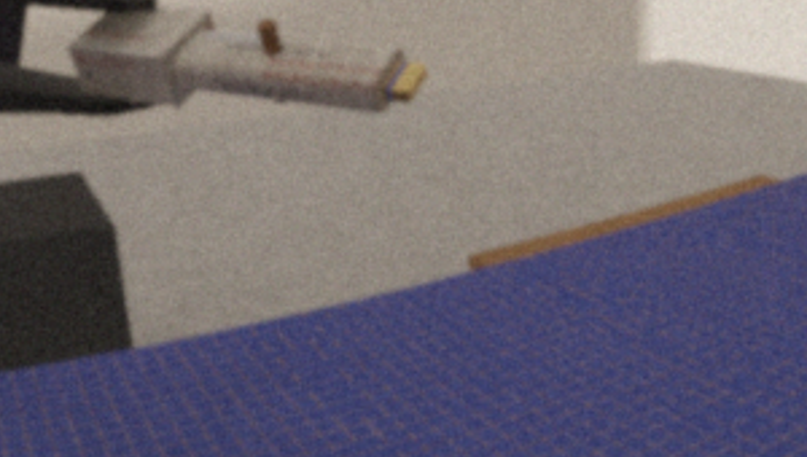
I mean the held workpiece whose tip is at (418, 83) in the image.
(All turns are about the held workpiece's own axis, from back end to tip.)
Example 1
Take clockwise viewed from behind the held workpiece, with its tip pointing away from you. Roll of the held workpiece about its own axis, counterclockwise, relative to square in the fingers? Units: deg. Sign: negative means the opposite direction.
-28.6

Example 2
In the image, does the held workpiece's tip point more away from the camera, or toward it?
Toward
